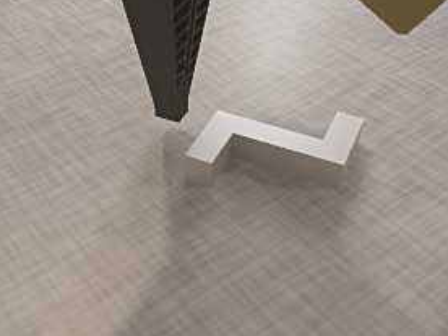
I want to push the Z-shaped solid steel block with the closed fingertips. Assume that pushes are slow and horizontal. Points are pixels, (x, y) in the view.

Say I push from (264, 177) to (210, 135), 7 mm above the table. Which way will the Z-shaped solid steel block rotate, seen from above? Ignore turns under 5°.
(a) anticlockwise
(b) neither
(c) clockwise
c
